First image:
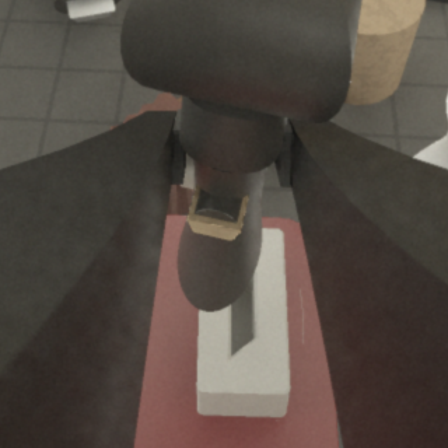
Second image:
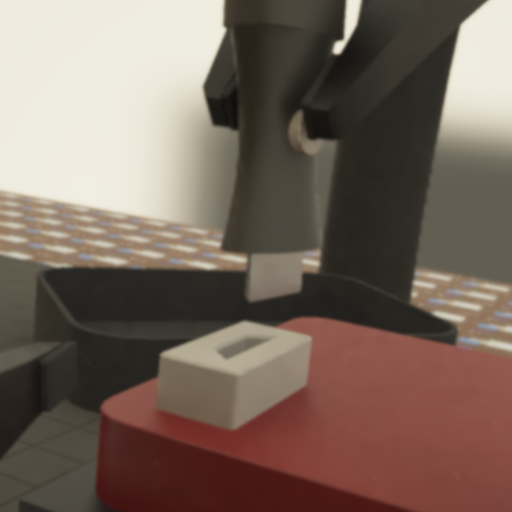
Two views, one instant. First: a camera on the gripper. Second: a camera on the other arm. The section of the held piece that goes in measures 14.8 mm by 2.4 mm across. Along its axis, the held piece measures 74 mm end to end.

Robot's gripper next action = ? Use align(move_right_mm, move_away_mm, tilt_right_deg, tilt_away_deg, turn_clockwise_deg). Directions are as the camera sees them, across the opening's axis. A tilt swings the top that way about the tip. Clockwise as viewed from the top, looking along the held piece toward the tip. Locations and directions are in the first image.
align(4.6, -0.2, -3, 0, -11)
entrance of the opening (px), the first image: [243, 303]
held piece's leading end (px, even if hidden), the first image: [216, 271]
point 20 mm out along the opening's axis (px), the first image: [247, 240]
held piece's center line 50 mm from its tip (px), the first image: [245, 62]
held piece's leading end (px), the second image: [270, 295]
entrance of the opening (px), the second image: [241, 344]
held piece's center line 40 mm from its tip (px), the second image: [284, 53]
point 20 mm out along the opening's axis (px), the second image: [253, 230]
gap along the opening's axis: 9.6 mm
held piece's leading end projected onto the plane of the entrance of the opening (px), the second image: [264, 350]
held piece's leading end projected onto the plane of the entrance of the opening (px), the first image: [216, 300]
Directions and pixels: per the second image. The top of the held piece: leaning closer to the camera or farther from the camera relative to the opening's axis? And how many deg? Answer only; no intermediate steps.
farther, 1°
